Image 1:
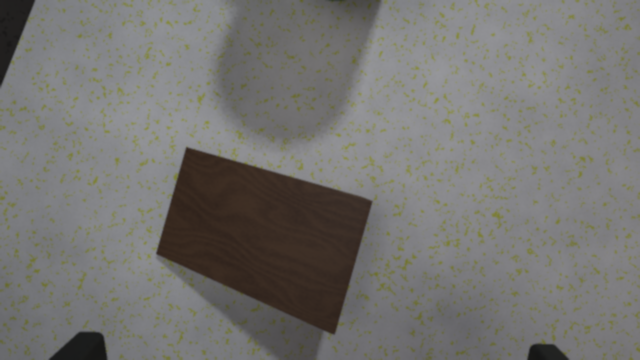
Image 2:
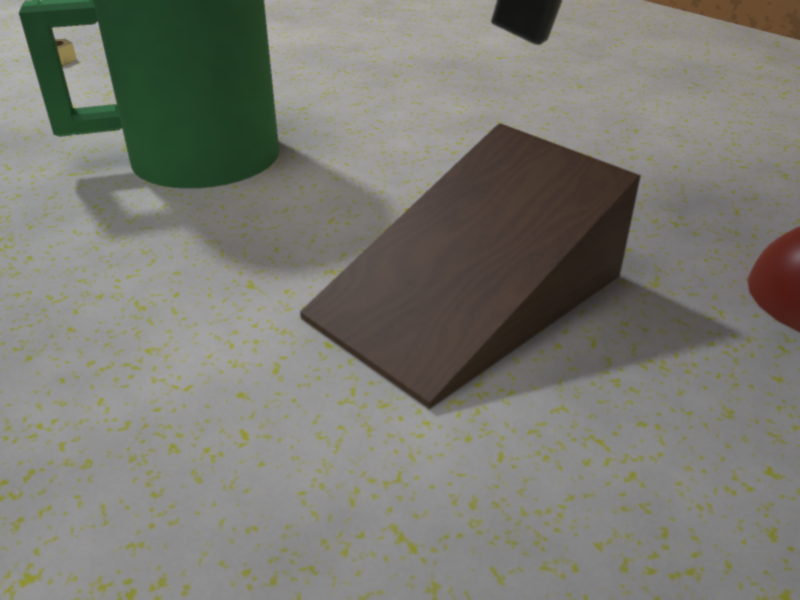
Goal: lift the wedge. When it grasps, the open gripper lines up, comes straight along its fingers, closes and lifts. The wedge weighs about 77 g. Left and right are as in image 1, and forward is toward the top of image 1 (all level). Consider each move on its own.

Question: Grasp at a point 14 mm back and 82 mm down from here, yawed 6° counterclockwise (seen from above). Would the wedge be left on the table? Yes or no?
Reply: Yes

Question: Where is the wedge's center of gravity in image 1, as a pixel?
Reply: [282, 235]

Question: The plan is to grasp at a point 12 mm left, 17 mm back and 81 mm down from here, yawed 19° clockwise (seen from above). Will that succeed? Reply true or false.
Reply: false
